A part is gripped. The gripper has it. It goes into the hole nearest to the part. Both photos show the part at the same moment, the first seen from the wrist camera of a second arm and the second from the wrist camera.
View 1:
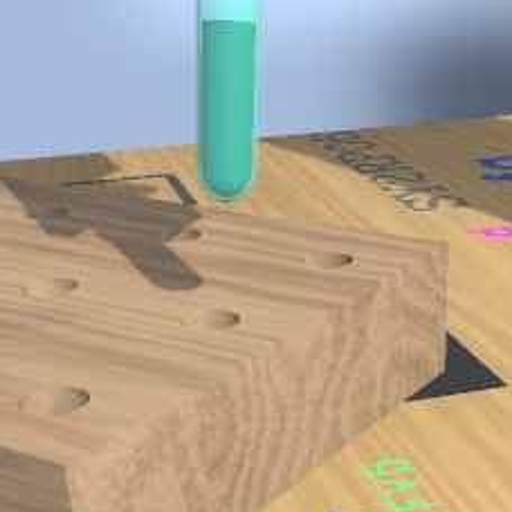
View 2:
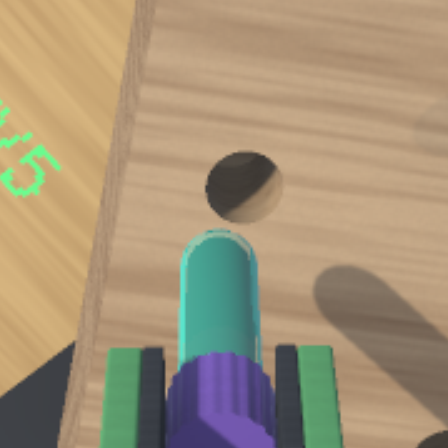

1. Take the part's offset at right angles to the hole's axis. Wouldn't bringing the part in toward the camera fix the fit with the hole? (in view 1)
No
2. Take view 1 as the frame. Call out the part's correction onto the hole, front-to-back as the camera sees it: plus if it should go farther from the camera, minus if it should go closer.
+2.6 mm
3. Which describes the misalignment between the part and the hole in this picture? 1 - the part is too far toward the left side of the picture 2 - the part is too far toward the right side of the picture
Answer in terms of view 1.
2
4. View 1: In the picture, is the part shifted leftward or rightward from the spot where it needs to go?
It's shifted rightward.
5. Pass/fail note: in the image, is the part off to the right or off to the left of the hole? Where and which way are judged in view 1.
Off to the right
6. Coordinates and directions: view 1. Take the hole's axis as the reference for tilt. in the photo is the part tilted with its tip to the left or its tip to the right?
left
